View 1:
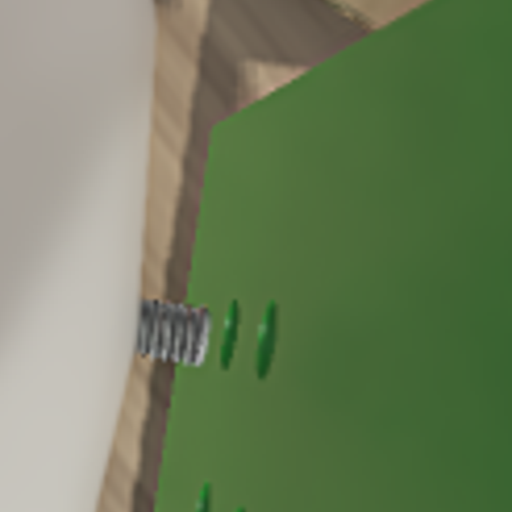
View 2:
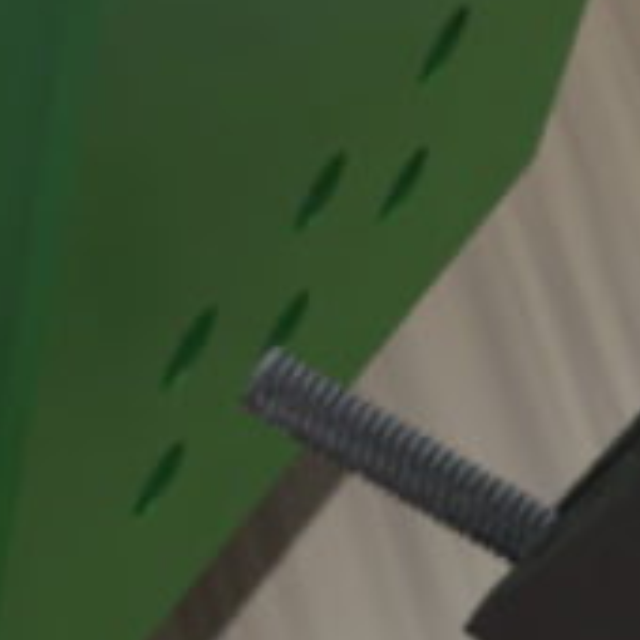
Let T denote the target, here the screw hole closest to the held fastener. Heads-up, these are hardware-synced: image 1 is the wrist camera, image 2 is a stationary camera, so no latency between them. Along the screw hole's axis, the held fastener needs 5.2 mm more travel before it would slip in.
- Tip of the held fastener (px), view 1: (203, 336)
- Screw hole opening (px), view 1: (266, 340)
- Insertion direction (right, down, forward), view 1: [0.99, 0.15, -0.04]
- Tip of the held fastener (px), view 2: (259, 378)
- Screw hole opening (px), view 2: (189, 349)
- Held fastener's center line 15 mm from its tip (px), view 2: (453, 491)
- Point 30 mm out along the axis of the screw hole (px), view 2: (577, 576)
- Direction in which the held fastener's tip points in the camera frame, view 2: [-0.81, -0.52, 0.28]
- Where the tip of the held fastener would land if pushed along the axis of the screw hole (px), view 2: (194, 340)
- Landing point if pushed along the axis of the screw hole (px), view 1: (267, 346)

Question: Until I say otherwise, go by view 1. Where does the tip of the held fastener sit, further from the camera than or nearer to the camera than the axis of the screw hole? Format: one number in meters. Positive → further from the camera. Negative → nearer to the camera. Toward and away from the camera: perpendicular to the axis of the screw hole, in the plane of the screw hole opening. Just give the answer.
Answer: -0.0005
